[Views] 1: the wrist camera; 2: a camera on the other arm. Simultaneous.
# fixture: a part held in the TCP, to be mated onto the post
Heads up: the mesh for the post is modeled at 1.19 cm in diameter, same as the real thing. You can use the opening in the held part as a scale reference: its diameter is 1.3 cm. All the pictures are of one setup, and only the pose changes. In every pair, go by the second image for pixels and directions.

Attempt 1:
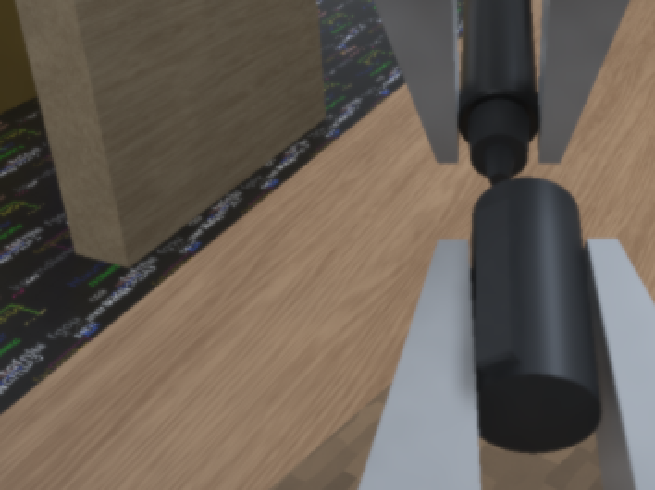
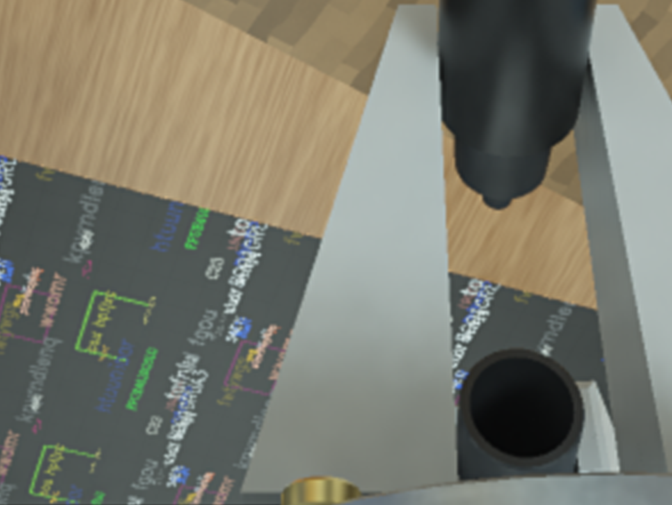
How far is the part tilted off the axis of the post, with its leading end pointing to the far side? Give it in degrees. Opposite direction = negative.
0

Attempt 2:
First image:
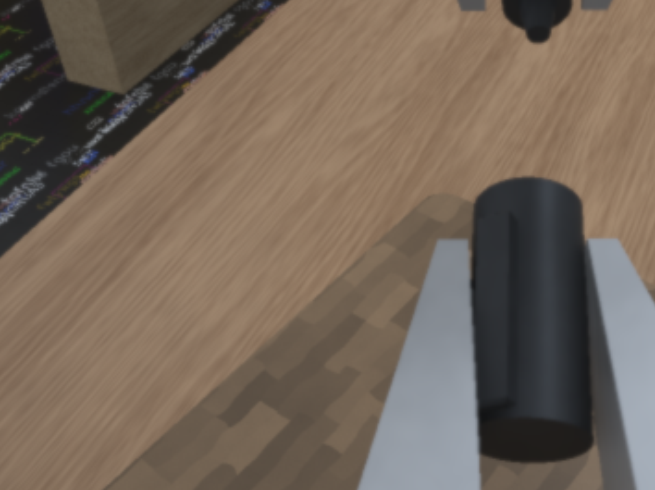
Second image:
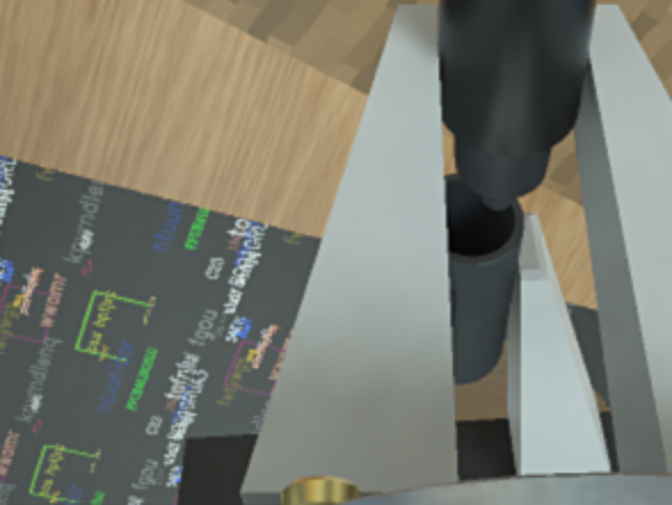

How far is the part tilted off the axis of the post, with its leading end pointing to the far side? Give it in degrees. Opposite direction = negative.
-2

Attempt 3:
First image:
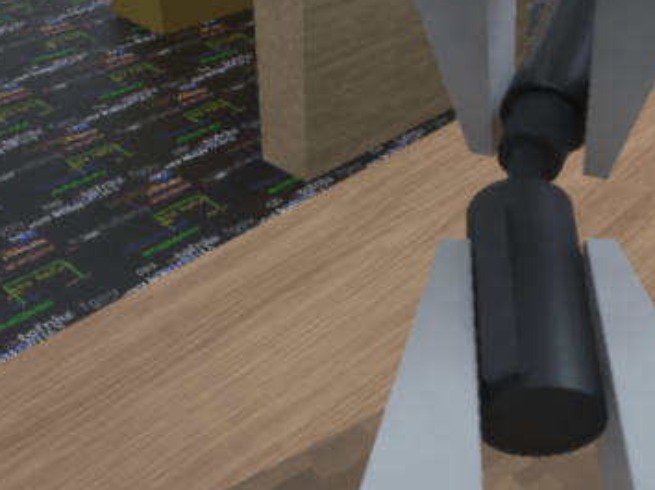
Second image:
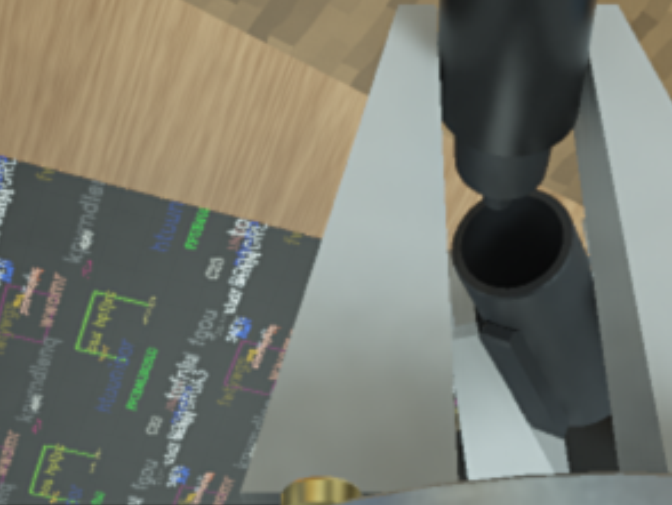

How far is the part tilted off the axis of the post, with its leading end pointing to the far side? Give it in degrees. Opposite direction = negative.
-5
